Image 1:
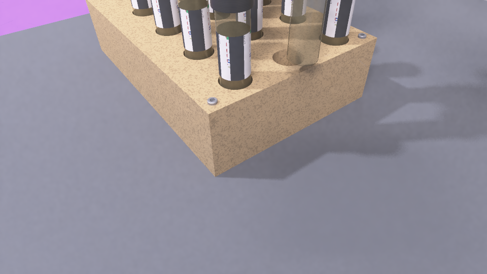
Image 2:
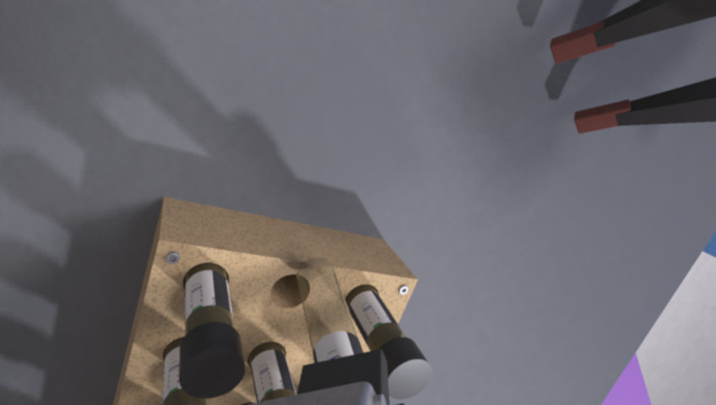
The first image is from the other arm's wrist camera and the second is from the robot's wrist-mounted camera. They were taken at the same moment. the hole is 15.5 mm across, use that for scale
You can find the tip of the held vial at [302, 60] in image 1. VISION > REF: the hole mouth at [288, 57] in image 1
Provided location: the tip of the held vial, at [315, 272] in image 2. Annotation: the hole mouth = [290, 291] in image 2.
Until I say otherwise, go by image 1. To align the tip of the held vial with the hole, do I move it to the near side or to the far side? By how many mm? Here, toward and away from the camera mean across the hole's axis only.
Far side, 12 mm
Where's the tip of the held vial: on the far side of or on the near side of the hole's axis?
Near side
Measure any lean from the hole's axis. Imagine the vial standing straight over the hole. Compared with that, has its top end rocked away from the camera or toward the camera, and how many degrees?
Away from the camera, 6 degrees.
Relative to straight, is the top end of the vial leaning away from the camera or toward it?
It leans 6 degrees away from the camera.
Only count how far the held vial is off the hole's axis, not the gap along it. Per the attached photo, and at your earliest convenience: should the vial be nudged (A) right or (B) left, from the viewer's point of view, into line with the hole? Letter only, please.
B
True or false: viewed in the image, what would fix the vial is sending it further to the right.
False
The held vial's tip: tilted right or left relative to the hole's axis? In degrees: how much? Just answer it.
Left, 1°
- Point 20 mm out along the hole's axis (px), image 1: [291, 17]
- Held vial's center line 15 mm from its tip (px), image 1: [306, 26]
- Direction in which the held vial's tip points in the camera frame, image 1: [-0.01, 0.80, 0.60]
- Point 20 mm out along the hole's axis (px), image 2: [302, 323]
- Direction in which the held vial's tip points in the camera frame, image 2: [-0.24, -0.42, 0.87]
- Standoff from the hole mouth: 6 mm
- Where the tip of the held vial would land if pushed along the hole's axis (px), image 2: [311, 263]
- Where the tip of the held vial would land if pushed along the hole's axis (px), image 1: [300, 71]
